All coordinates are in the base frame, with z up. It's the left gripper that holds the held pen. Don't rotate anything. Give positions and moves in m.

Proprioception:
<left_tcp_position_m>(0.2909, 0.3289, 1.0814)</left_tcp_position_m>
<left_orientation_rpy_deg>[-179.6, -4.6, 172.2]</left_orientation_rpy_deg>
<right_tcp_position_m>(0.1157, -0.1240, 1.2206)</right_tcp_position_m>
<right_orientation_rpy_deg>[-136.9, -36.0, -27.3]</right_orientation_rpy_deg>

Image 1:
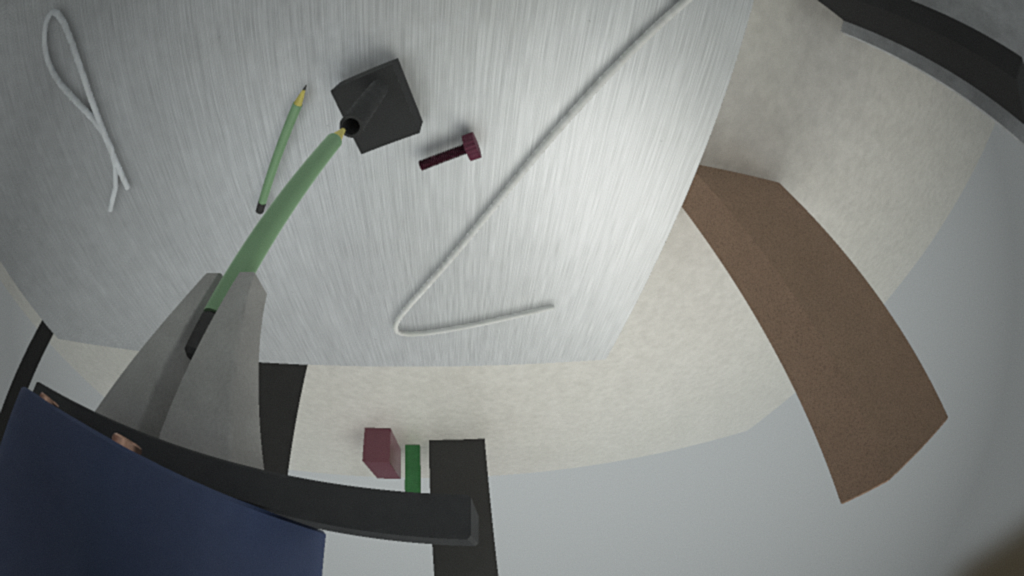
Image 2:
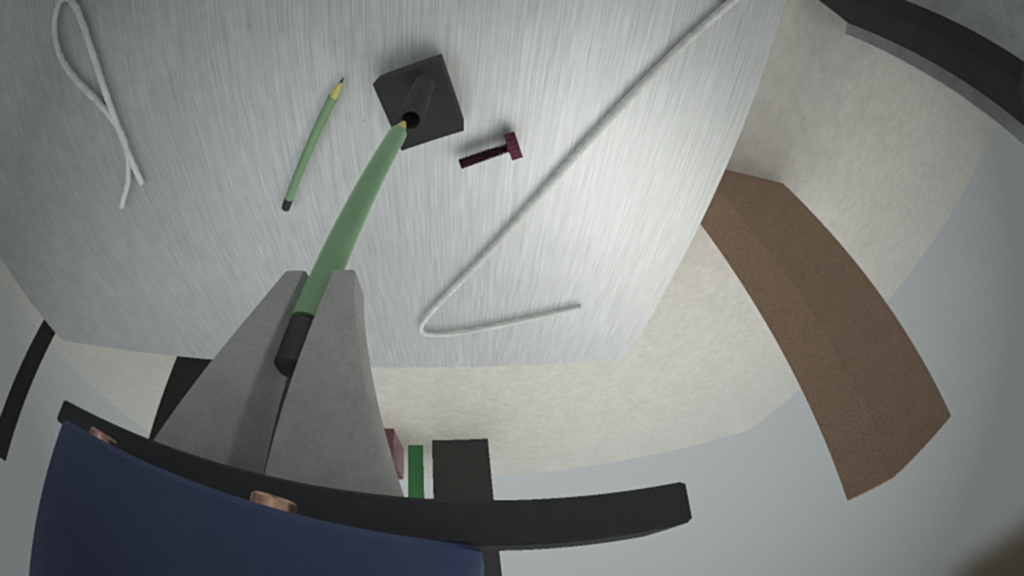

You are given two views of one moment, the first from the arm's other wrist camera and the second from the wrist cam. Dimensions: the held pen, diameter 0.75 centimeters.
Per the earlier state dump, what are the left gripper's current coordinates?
(0.2909, 0.3289, 1.0814)

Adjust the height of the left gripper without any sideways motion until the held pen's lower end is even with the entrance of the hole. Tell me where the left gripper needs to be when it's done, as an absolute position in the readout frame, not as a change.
(0.2909, 0.3289, 1.0800)

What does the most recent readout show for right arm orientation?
[-136.9, -36.0, -27.3]

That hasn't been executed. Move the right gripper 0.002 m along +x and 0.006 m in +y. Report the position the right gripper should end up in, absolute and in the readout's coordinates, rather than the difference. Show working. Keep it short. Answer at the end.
Now at (0.1157, -0.1240, 1.2206)
Move by (0.0020, 0.0060, 0.0000)
x: 0.1157 + 0.0020 = 0.1177
y: -0.1240 + 0.0060 = -0.1180
z: 1.2206 + 0.0000 = 1.2206
Answer: (0.1177, -0.1180, 1.2206)
